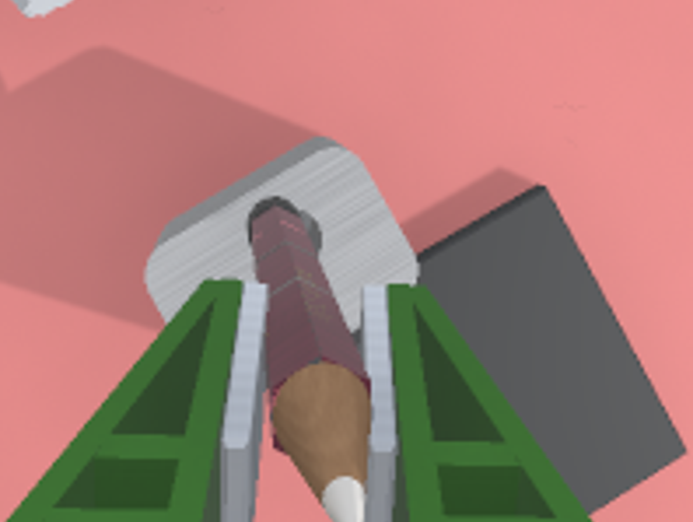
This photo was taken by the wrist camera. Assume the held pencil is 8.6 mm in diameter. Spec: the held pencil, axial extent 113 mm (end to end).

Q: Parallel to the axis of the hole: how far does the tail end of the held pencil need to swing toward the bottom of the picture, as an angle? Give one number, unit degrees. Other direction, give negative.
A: -1
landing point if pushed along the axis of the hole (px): x=272, y=217
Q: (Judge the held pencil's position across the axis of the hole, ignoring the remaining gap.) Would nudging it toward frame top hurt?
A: Yes
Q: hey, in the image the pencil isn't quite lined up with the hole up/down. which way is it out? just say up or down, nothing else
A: up
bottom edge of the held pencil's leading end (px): x=273, y=244
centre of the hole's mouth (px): x=291, y=240
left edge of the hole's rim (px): x=259, y=241
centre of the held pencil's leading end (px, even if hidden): x=273, y=223
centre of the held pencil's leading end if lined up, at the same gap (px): x=293, y=246
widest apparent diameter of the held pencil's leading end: 42 px
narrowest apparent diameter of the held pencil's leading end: 41 px
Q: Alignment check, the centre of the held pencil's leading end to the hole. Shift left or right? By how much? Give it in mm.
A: right, 3.1 mm
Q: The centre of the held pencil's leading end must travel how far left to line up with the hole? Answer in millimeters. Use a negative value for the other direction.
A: -3.1
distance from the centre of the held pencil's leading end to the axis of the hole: 4.9 mm
